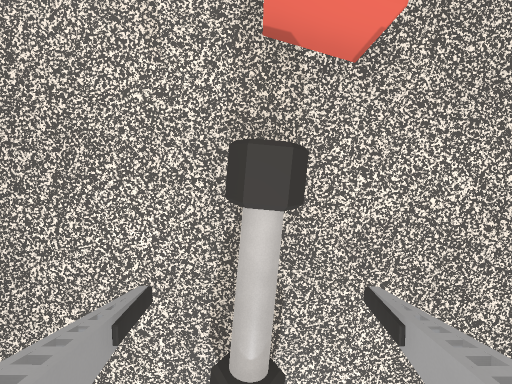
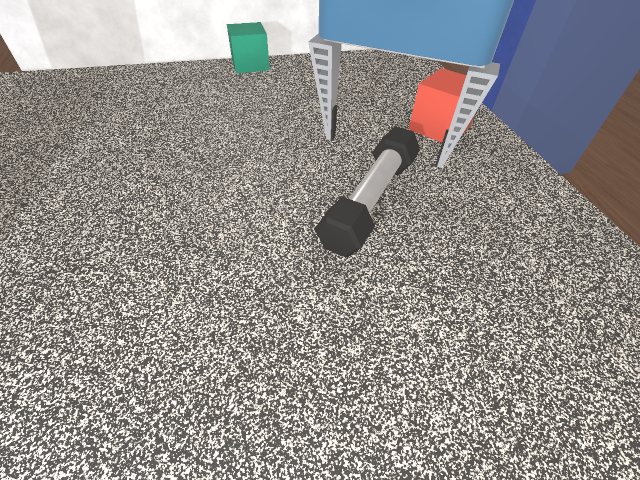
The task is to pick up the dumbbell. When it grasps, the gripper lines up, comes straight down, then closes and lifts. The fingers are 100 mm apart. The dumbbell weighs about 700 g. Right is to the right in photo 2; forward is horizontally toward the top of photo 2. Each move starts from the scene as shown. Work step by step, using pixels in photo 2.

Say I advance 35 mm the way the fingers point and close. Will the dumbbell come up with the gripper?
Open fingertips: [332, 167] and [426, 192]
Their height above the table: 18 mm
Way in: clear.
The fingers overlap it by 14 mm from their tips.
Width at the pads: 24 mm
Once gripped, the pads press on it about 5° from head-on.
Weight: about 700 g
Center of mass: [373, 184], 12 mm horizontally from the middle of where it's gripped
The pads can hold that.
Answer: Yes

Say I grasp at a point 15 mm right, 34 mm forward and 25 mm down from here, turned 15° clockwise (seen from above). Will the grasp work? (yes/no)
Open fingertips: [351, 136] and [432, 171]
Their height above the table: 28 mm
Way in: clear.
The fingers overlap it by 12 mm from their tips.
They meet a corner or a slope.
That's too steep for friction to hold.
Answer: no
